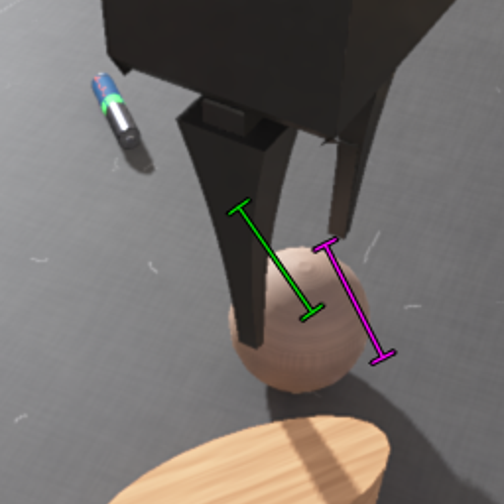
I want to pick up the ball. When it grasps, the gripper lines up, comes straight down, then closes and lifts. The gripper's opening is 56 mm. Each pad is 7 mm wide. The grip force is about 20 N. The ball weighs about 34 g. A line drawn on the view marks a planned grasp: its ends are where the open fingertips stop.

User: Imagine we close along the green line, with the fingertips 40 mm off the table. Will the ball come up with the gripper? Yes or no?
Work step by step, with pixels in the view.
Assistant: Open fingertips: [238, 207] and [312, 312]
Way in: a finger hits the ball at [317, 304].
Answer: No
